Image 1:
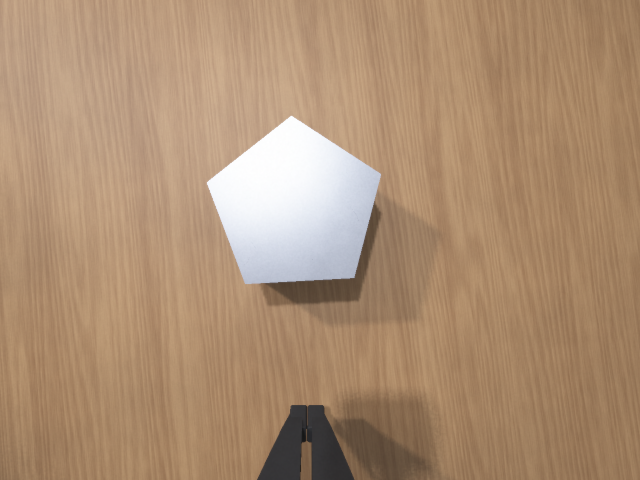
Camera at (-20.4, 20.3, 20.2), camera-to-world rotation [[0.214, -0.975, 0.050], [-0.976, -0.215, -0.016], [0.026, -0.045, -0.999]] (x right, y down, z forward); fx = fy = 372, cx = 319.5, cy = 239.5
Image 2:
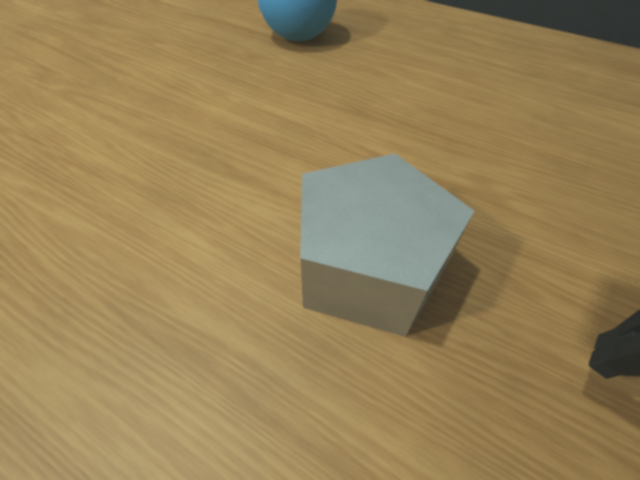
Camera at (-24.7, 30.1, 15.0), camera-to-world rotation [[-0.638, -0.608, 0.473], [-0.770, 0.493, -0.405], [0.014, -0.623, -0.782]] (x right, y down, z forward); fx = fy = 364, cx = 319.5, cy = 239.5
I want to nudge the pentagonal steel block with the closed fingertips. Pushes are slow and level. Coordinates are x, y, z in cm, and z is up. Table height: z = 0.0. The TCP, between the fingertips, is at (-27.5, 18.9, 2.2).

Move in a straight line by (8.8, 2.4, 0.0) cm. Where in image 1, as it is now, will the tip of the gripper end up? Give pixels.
(297, 219)

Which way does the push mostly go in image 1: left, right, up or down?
up

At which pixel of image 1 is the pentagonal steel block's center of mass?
(297, 211)

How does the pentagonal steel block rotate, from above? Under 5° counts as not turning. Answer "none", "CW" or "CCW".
none

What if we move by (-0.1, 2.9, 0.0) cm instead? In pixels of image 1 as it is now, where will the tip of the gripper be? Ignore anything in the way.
(247, 402)
